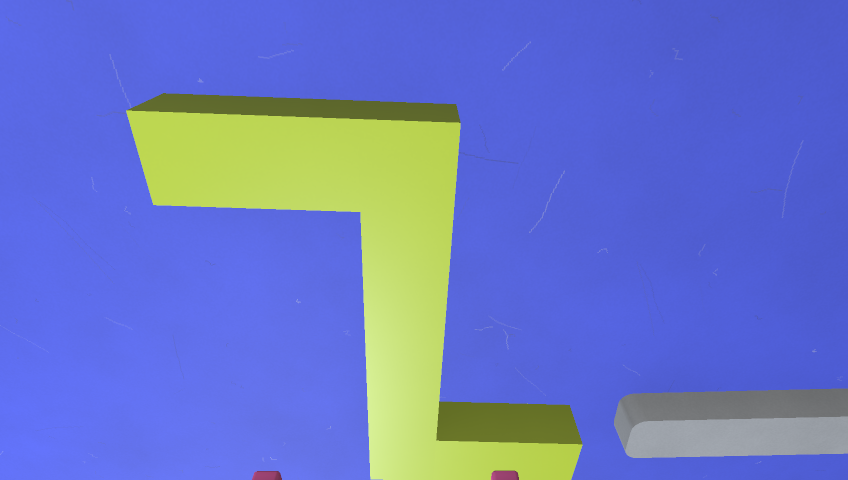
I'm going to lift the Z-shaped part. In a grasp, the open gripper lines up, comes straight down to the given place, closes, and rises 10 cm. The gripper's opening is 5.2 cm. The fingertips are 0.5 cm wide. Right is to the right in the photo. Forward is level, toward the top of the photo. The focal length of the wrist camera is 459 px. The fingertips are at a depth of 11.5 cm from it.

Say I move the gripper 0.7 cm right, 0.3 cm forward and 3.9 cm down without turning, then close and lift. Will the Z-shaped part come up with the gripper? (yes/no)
no

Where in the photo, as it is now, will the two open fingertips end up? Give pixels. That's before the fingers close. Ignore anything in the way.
(337, 356) and (499, 356)

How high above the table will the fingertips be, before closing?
2.4 cm
